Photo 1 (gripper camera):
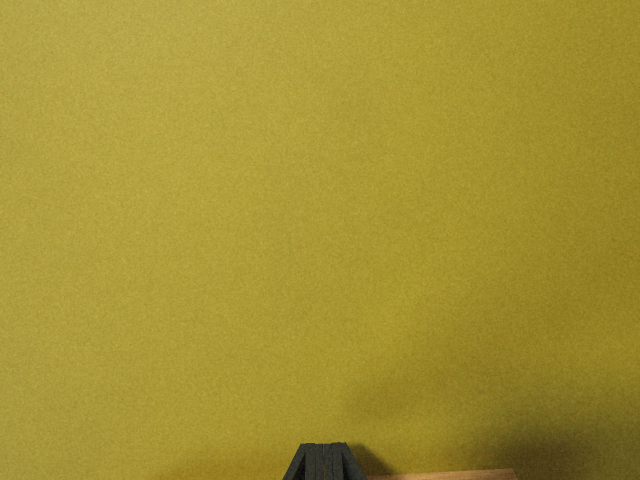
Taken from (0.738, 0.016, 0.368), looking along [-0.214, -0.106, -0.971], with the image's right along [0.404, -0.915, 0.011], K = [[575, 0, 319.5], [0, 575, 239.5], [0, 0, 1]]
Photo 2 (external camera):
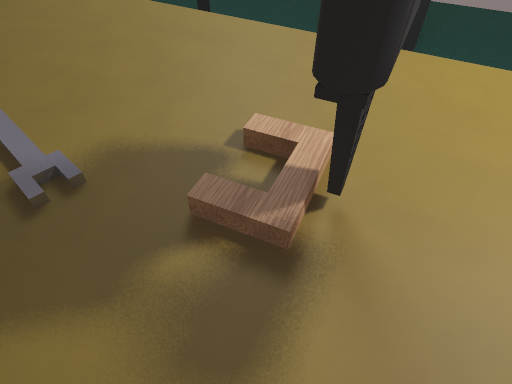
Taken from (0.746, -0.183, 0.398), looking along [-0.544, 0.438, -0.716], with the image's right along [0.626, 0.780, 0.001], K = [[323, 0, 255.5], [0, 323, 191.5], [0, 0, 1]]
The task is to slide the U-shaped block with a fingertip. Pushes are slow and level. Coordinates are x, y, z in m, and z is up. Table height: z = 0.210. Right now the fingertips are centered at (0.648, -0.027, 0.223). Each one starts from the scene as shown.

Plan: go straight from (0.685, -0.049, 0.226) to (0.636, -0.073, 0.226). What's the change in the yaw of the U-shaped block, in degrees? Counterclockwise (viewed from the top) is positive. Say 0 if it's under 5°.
-13

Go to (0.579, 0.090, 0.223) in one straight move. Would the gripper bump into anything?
No

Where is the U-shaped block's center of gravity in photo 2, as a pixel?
(277, 173)

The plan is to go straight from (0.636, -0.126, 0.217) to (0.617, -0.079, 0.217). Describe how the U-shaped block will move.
It slides along with almost no turn.

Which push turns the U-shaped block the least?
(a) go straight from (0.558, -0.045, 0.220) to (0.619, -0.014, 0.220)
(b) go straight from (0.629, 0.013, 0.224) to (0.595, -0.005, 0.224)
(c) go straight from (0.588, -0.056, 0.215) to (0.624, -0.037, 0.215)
(c)

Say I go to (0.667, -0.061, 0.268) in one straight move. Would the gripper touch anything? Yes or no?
No

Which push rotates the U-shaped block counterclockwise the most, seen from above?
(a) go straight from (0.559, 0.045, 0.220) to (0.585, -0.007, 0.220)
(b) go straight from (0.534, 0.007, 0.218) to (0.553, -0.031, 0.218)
(b)

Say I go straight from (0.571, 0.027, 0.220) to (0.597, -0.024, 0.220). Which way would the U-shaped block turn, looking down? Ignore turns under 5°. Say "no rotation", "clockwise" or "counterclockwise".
no rotation

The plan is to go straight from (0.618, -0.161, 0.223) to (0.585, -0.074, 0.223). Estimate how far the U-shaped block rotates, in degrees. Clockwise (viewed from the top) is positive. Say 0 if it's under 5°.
18

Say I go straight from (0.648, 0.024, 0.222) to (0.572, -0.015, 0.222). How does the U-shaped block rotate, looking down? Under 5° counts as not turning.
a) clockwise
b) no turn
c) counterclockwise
c
